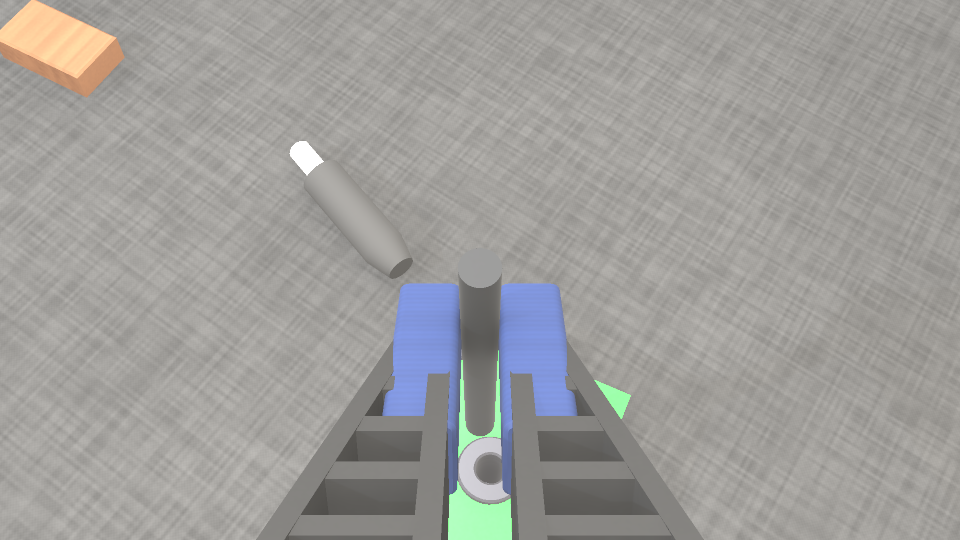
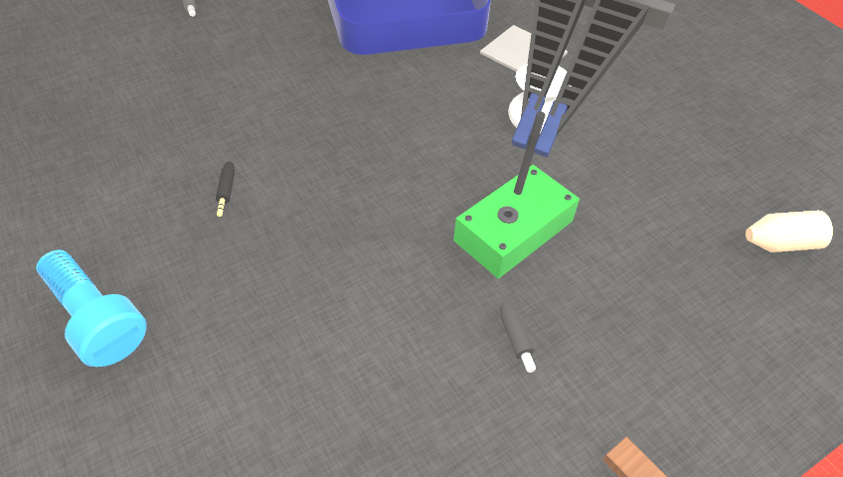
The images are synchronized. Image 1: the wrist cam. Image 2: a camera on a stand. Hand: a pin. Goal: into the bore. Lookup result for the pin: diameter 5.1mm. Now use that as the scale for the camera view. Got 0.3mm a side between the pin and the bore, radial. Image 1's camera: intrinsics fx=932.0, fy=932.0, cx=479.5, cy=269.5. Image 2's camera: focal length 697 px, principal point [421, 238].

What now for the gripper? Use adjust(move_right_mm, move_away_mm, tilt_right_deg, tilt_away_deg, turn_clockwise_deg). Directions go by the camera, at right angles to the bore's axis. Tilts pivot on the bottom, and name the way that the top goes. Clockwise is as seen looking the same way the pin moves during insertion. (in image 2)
adjust(-2.9, 1.8, -3, -2, 0)
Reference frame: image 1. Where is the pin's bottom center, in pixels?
[479, 422]
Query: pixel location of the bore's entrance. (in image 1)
[490, 468]
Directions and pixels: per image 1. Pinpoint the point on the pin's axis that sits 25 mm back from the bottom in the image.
[479, 373]
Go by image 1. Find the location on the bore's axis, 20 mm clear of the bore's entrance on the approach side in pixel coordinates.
[497, 435]
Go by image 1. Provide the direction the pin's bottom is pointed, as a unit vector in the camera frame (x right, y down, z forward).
[0.00, 0.44, 0.90]
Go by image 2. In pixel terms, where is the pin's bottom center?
[517, 191]
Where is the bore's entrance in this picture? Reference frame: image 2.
[508, 213]
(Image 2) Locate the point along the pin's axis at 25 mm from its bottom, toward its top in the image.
[526, 162]
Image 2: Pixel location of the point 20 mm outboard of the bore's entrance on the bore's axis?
[512, 192]
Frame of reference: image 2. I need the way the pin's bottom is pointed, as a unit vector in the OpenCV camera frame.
[-0.10, 0.64, 0.76]
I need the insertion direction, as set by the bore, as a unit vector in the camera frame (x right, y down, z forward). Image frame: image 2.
[-0.04, 0.62, 0.78]
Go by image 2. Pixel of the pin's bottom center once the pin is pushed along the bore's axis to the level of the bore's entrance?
[512, 216]
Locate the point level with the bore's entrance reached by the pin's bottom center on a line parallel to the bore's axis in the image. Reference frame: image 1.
[474, 461]
